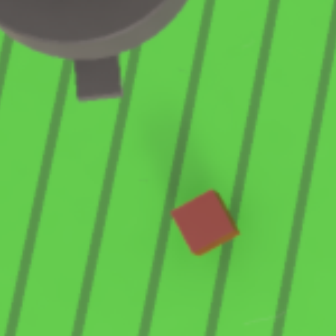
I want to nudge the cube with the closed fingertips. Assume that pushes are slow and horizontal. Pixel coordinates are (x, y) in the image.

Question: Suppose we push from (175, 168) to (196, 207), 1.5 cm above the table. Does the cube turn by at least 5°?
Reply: No
